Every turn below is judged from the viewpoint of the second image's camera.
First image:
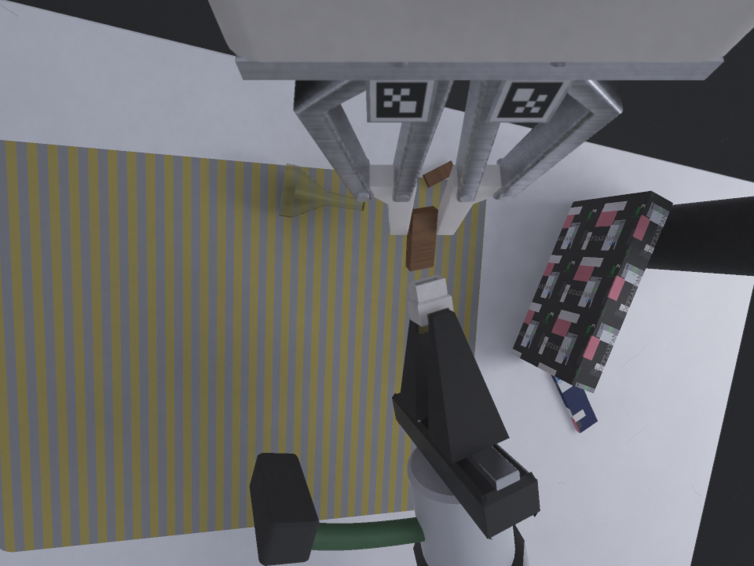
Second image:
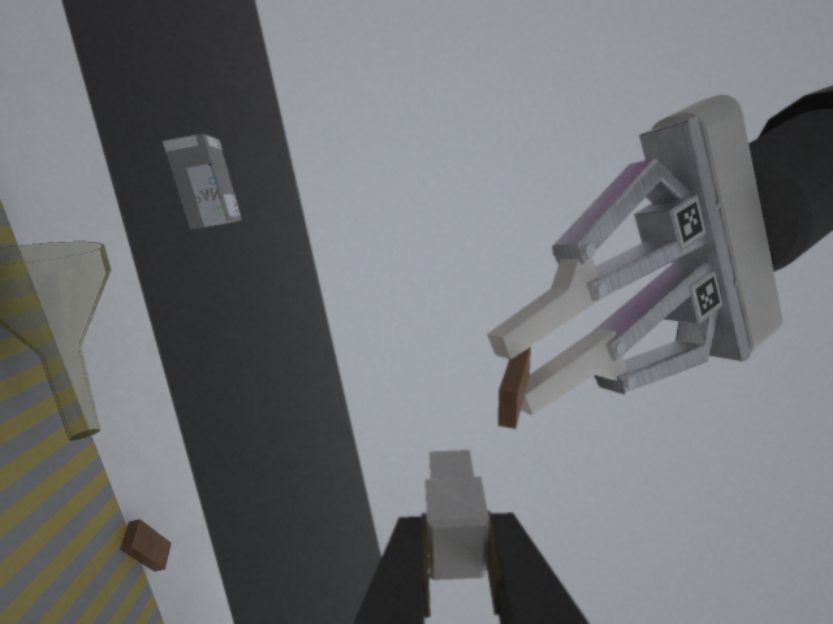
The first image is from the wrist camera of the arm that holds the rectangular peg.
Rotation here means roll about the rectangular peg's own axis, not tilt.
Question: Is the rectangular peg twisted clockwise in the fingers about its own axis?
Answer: Yes
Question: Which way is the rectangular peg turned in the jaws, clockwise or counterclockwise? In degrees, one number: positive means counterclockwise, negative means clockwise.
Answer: -21
